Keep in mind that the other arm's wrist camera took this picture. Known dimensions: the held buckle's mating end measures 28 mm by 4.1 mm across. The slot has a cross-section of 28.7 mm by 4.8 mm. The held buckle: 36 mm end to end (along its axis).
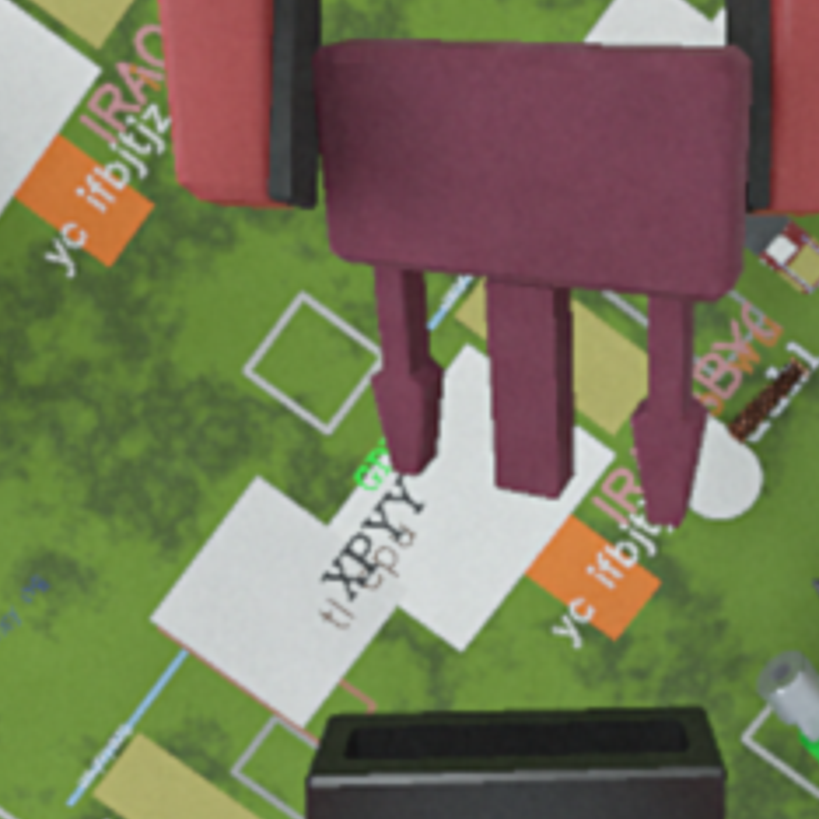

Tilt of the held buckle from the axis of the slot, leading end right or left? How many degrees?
Right, 2 deg
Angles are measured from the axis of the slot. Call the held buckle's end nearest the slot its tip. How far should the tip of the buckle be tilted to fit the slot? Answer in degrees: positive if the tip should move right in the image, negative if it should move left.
-2°
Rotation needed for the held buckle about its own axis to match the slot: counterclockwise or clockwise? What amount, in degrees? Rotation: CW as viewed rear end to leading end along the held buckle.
Counterclockwise, 23 deg
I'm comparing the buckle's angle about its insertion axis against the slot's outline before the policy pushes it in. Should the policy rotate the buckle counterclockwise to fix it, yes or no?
Yes.
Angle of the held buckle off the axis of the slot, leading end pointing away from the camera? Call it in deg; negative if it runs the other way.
+15
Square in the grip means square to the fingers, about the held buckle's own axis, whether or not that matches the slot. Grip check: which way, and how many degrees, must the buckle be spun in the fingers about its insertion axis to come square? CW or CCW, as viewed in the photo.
CCW 22°
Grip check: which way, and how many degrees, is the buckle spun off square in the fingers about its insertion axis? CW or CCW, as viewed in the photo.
CW 22°
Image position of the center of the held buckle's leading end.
(536, 485)
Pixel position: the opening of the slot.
(518, 739)
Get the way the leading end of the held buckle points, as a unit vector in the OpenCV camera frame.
[0.02, 0.95, 0.32]
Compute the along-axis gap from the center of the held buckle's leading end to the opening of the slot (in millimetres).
22.0 mm
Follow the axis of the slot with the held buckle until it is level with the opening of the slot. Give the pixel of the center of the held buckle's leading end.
(535, 744)
